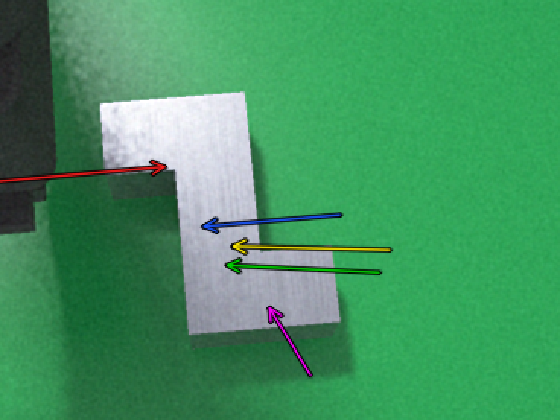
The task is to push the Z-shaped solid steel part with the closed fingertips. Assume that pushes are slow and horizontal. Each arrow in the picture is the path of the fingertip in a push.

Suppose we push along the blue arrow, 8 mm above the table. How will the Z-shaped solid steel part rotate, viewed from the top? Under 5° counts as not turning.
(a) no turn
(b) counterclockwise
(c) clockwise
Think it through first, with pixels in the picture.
The push goes from (340, 214) to (204, 226).
In the picture, it goes mostly left.
The center of mass is at (217, 221). Projected to the push's height, it's at (217, 226).
The push's line passes through the center of mass.
Pushing left, through the center of mass, slides it with almost no turn.
Answer: a
